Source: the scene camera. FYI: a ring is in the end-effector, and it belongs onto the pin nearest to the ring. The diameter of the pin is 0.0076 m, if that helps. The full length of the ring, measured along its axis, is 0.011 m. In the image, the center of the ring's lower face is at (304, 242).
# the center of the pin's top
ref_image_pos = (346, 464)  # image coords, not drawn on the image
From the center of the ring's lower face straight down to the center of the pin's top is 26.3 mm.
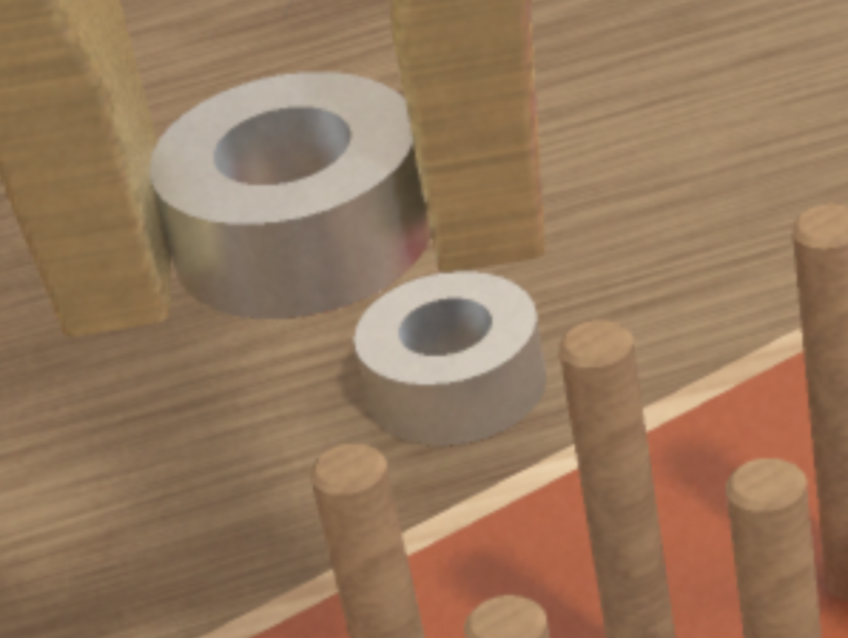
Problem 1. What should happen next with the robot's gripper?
It's lined up and straight, so guide it straight on.

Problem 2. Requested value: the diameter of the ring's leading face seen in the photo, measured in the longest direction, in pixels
263

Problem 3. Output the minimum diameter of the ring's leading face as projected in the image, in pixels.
146

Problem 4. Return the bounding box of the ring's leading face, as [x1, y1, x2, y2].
[175, 168, 433, 321]

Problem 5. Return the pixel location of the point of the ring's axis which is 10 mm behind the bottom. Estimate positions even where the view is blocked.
(283, 151)

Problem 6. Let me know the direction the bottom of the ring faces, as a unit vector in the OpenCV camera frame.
[0.15, 0.75, 0.65]

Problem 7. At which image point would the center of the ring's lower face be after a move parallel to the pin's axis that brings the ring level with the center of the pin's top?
(354, 460)

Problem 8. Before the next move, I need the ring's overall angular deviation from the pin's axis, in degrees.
0.4
